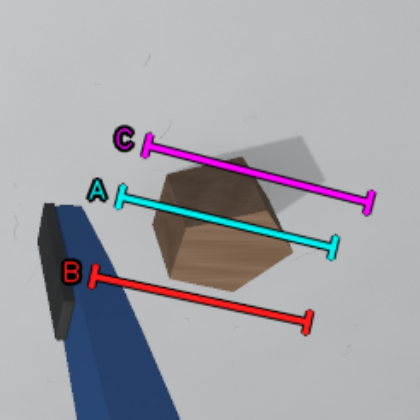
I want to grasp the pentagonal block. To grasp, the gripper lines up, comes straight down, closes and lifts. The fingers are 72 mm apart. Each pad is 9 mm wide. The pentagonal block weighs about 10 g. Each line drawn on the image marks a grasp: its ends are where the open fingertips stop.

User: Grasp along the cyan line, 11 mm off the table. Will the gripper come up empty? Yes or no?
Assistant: No
